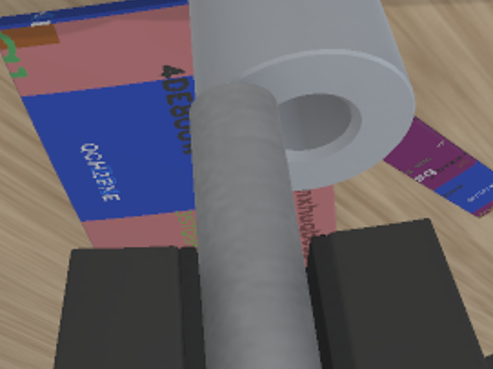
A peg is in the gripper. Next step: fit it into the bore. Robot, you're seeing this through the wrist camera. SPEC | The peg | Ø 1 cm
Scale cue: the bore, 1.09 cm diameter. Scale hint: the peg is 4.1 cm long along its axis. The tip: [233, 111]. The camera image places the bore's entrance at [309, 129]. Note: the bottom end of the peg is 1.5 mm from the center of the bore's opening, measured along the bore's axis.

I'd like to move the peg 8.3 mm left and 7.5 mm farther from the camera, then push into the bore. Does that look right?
No. That move goes the wrong way. Shift the peg 8.3 mm right and 7.5 mm farther from the camera. Then guide it straight in.
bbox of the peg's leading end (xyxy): [189, 82, 277, 137]
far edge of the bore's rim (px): [312, 155]
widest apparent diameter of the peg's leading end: 89 px
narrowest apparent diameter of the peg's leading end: 55 px
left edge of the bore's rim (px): [264, 137]
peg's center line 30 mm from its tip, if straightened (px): [263, 354]
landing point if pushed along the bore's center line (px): [232, 101]
